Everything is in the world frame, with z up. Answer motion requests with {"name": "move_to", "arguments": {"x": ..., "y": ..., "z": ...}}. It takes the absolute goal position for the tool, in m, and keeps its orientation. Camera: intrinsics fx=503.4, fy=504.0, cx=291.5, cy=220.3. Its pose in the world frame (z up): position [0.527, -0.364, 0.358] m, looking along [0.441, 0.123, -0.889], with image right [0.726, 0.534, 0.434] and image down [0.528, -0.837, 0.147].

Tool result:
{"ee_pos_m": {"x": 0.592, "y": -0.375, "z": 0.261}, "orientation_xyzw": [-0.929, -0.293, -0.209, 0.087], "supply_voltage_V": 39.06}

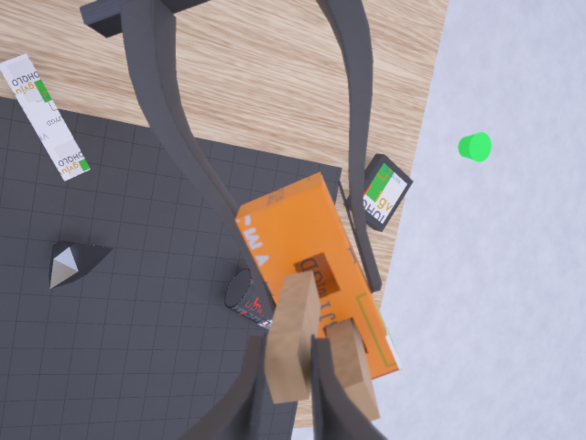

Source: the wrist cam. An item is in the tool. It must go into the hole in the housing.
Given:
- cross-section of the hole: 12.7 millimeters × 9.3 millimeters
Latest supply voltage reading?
39.06 V
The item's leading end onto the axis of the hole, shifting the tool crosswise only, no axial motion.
{"name": "move_to", "arguments": {"x": 0.592, "y": -0.370, "z": 0.263}}
